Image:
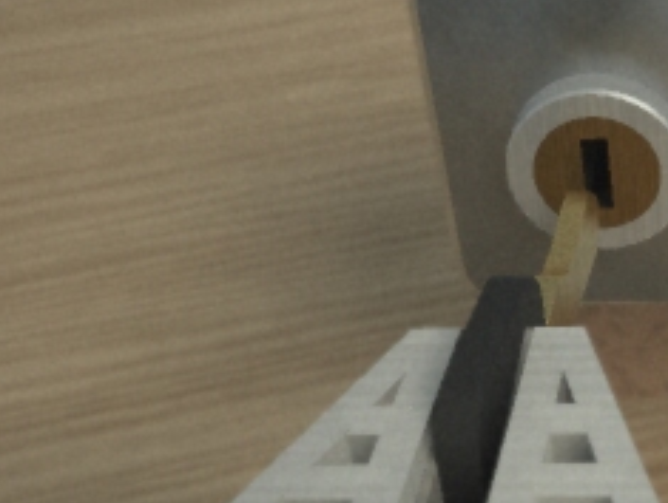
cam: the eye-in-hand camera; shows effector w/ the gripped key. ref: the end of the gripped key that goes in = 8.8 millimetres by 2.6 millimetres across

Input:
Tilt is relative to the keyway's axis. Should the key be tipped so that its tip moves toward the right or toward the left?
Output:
Its tip should move toward the left.
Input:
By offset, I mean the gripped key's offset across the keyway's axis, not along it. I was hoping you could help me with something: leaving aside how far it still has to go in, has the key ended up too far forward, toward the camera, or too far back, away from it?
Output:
back
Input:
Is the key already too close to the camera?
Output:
No
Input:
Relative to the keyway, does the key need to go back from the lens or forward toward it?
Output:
Forward toward the lens, 2.9 mm.
